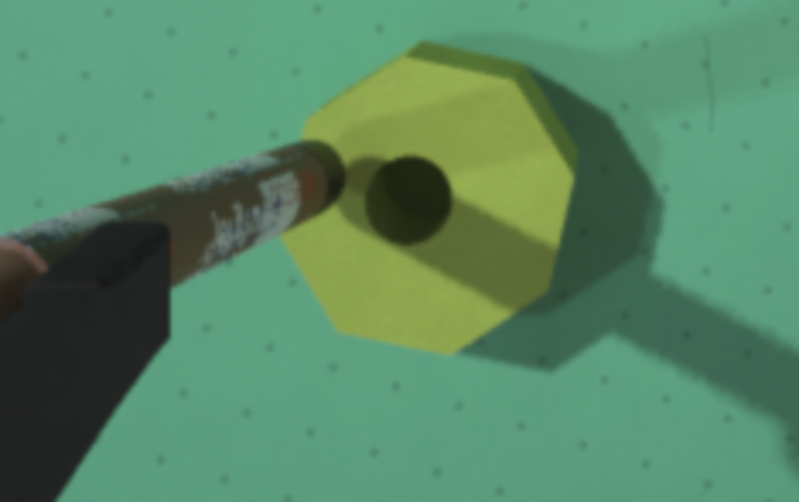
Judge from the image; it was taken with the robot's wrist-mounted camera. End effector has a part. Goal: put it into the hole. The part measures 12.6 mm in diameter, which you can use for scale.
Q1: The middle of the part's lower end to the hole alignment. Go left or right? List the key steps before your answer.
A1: Leading end at (310, 177), hole at (408, 200)
Gap along the axis ≈ 11.0 mm
Pushed straight in, it lands at (323, 163)
Its miss has a component of 86.1 px left
Scale that way ≈ 5.74 px/mm
Offset = 86.1 / 5.74 = 15.0 mm
So: right

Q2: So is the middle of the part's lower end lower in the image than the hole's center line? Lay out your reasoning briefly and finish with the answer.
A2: Leading end at (310, 177), hole at (408, 200)
Gap along the axis ≈ 11.0 mm
Pushed straight in, it lands at (323, 163)
Its miss has a component of 38.1 px up in the image
Scale that way ≈ 5.8 px/mm
Offset = 38.1 / 5.8 = 6.6 mm
So: no

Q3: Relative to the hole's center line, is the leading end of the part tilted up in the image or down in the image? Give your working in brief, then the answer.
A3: Leading end at (310, 177)
50 mm back along its center line: (209, 217)
If it were straight, that would be at (232, 258)
The difference has a component of 39.9 px up in the image
At about 7.5 px/mm, that's 39.9 / 7.5 = 5.3 mm
Its tail end leans asin(5.3 / 50) = 6° that way, so its leading end points down in the image
So: down
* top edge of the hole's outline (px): (409, 155)
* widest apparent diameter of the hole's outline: 91 px
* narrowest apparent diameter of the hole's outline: 87 px
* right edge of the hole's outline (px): (452, 199)
